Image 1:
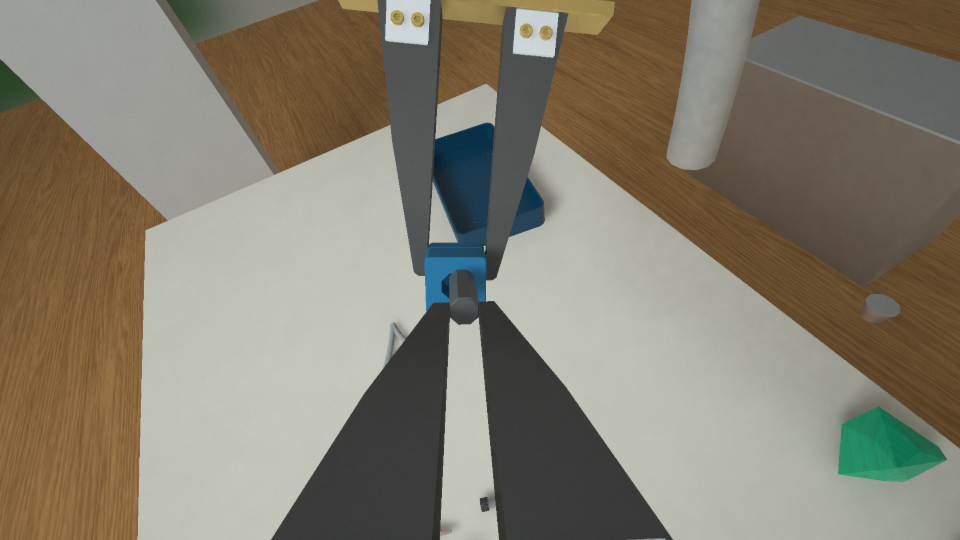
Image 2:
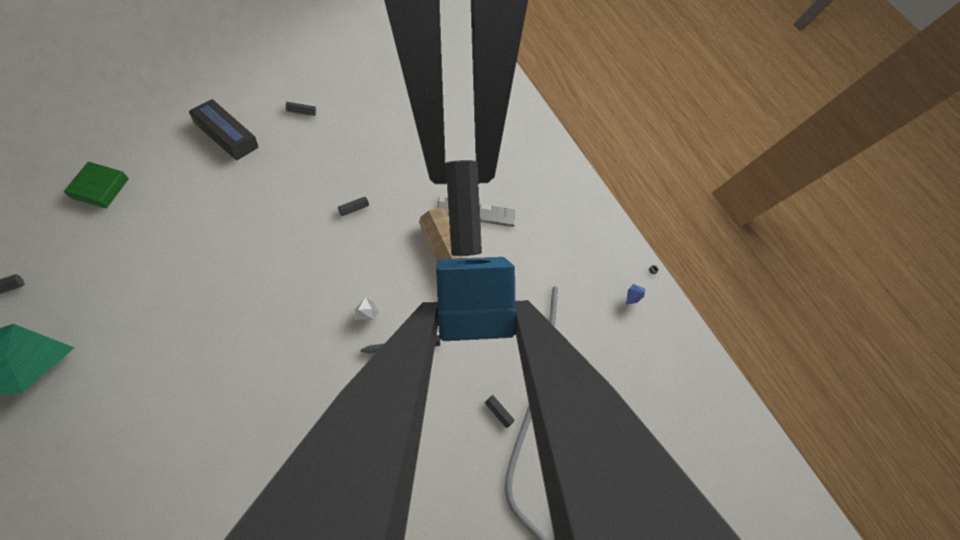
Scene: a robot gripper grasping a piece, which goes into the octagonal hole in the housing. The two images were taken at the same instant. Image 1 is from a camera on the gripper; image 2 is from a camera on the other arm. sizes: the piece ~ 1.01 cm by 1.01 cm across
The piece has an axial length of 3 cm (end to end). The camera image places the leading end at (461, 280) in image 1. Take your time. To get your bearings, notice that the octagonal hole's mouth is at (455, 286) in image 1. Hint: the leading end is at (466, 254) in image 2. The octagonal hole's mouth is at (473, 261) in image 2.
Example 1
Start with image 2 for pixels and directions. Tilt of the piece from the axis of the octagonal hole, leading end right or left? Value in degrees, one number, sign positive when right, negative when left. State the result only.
1.4

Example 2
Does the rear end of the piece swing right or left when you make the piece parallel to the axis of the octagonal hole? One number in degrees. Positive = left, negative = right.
-1.4

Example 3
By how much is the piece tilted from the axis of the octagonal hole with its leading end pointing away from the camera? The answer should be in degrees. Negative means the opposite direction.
0.1

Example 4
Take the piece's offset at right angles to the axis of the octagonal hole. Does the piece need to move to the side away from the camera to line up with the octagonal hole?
Yes

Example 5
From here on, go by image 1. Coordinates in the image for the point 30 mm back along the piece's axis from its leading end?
(464, 311)

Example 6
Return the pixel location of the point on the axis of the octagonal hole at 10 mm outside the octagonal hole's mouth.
(455, 295)

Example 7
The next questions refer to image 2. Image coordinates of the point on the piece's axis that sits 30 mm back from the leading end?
(461, 161)

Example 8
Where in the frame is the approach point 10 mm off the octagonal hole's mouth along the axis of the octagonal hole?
(472, 232)

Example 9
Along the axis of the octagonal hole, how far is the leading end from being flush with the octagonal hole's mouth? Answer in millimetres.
3 mm

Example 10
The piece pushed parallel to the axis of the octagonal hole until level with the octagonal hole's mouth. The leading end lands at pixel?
(466, 263)

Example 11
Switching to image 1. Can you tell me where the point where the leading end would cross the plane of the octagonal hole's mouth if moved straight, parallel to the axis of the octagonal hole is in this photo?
(461, 278)

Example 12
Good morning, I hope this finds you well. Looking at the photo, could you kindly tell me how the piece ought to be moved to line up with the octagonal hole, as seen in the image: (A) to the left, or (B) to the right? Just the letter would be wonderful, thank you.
A
